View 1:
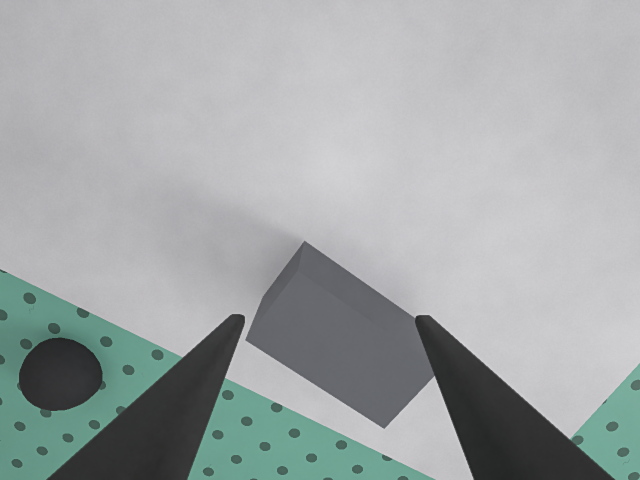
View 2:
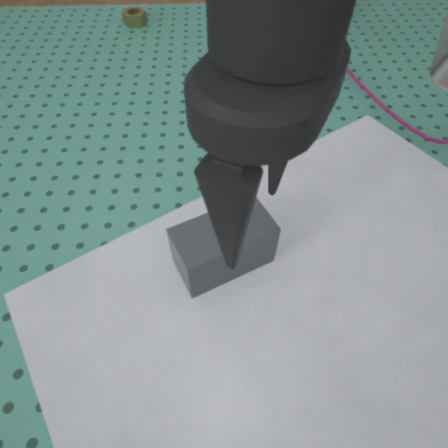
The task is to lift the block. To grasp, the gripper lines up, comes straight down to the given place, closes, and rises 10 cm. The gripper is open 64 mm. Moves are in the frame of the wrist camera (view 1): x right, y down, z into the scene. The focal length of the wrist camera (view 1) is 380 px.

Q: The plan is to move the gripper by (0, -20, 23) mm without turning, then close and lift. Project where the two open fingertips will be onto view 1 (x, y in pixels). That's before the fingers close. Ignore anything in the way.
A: (255, 262) and (401, 262)

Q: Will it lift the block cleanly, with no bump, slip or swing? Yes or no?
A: No
